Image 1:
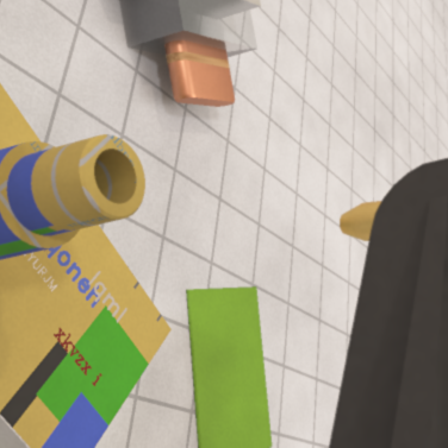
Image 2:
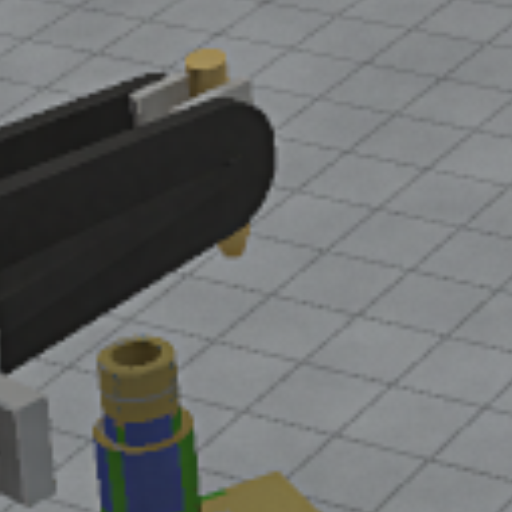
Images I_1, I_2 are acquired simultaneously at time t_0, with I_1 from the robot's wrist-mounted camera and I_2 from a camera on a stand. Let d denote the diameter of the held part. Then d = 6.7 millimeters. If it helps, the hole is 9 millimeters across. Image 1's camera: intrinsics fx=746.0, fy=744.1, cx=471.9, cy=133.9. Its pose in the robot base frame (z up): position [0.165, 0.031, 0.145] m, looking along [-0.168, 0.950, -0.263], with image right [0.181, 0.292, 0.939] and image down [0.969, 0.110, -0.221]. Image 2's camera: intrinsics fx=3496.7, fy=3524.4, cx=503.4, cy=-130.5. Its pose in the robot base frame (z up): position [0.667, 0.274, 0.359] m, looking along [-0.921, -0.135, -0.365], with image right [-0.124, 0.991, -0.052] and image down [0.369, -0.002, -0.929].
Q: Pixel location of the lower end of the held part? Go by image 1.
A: (344, 223)

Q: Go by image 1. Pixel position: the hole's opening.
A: (116, 176)

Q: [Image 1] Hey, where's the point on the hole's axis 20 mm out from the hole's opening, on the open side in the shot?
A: (223, 148)

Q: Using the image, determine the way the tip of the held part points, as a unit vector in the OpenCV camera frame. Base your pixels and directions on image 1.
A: [-0.95, 0.12, 0.30]

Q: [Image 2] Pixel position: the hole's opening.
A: (135, 353)

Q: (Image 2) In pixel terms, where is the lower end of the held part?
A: (233, 252)

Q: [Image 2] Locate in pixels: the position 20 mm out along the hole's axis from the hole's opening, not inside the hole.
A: (125, 251)

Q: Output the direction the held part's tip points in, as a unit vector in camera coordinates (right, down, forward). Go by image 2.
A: [0.09, 0.89, 0.46]

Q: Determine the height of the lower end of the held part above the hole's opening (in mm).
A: 26.9 mm

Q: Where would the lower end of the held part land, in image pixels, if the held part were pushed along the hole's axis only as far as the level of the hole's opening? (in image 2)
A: (246, 393)

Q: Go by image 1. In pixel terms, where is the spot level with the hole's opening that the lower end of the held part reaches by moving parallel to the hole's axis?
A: (213, 251)

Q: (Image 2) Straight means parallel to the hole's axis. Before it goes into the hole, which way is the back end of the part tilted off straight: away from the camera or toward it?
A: The back end is tilted 5° toward the camera.

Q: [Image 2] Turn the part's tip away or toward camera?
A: toward

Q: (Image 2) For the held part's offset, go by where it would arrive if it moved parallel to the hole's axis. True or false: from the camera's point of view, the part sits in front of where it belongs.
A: True

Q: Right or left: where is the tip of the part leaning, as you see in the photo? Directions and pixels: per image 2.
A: right

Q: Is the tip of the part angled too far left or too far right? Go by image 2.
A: Too far right
